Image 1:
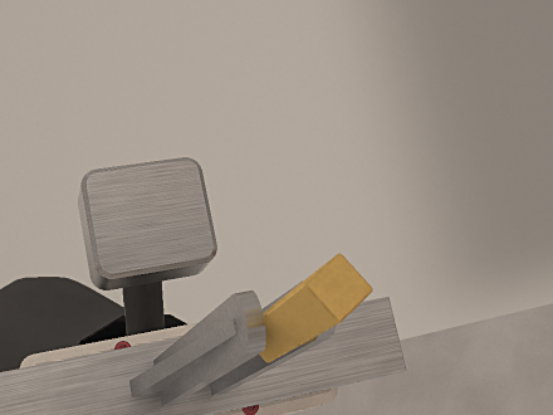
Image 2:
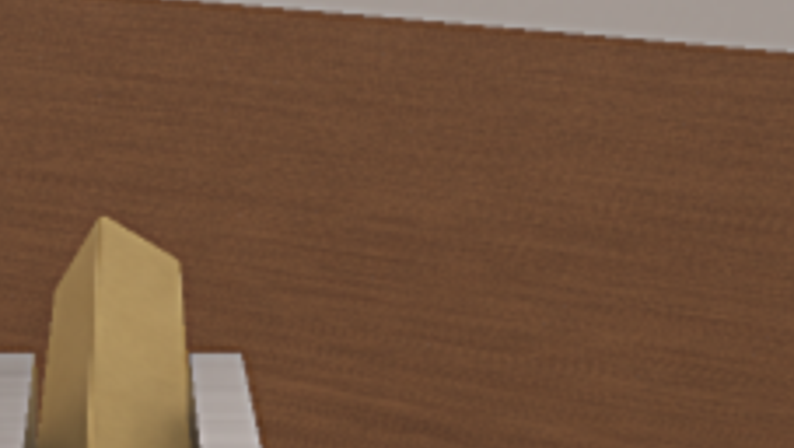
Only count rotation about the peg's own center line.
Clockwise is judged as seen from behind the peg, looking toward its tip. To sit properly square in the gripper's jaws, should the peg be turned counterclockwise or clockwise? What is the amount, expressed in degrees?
31° counterclockwise
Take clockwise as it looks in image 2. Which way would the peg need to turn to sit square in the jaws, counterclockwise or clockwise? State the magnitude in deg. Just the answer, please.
31° counterclockwise
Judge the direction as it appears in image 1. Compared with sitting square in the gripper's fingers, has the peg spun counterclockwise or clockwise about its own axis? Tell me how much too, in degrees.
31° counterclockwise
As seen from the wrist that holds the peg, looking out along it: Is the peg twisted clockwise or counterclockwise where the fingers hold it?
clockwise
